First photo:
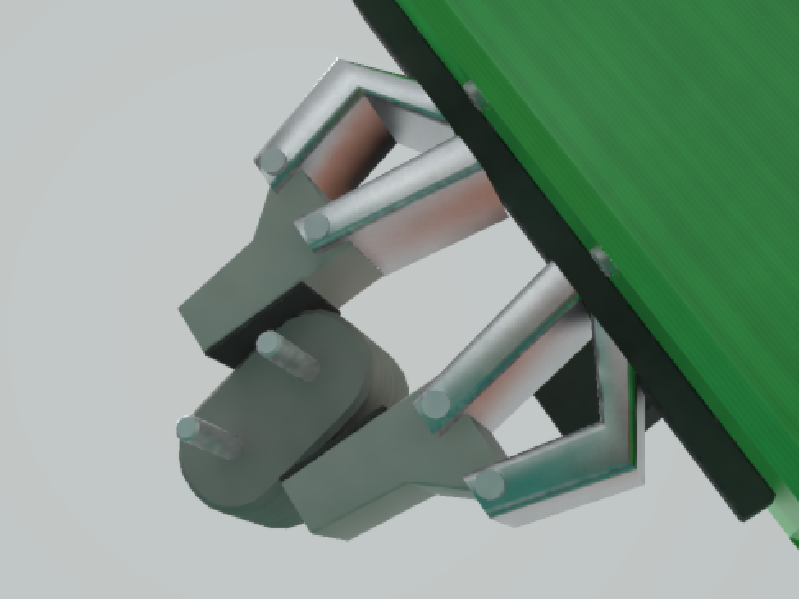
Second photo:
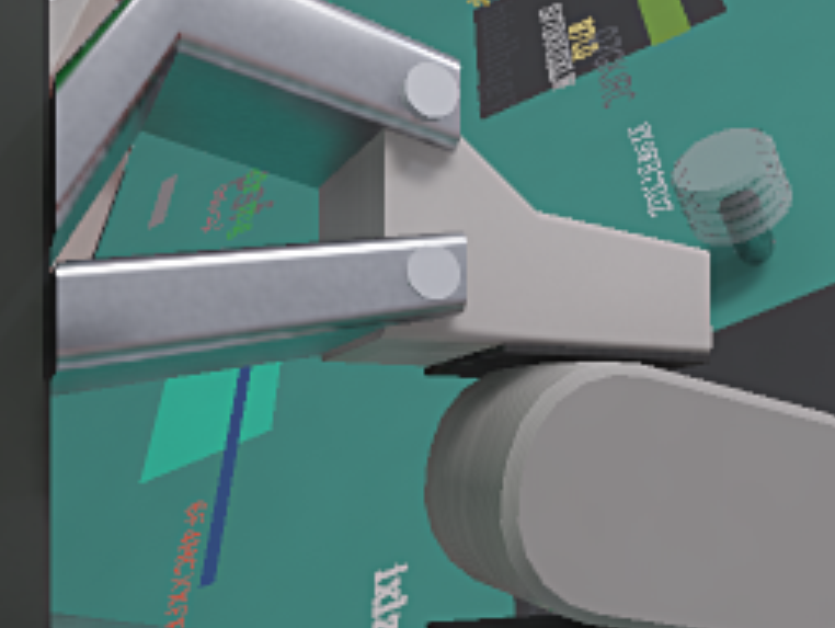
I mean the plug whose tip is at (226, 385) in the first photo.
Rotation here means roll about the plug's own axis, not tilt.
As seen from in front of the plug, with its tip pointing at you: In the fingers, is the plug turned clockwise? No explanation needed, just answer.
no
